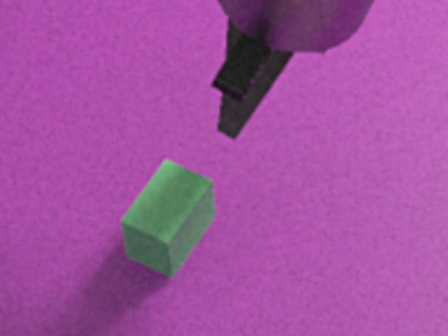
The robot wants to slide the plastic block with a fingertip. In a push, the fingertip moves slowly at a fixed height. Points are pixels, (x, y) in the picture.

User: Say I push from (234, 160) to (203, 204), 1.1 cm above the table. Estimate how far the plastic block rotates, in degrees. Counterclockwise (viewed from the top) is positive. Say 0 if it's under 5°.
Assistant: -10
